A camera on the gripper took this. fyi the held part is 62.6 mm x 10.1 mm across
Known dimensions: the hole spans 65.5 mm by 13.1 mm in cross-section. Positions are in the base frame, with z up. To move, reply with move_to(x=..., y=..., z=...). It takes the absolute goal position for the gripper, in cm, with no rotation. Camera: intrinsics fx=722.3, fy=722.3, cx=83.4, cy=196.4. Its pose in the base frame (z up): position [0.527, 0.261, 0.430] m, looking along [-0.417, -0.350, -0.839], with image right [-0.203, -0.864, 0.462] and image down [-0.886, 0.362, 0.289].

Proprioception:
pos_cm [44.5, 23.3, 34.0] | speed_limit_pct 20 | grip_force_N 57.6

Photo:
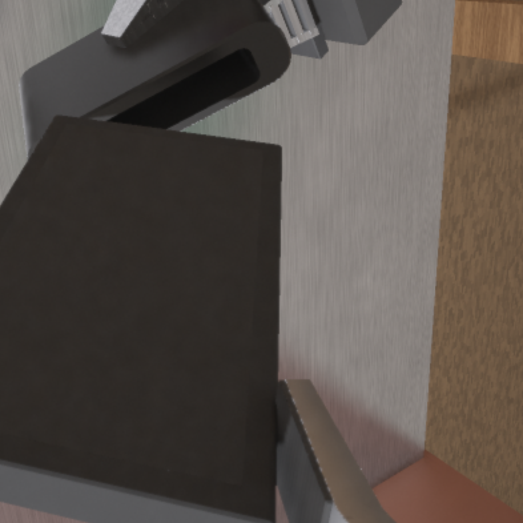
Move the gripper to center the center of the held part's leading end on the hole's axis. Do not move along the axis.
move_to(x=44.2, y=23.2, z=34.0)
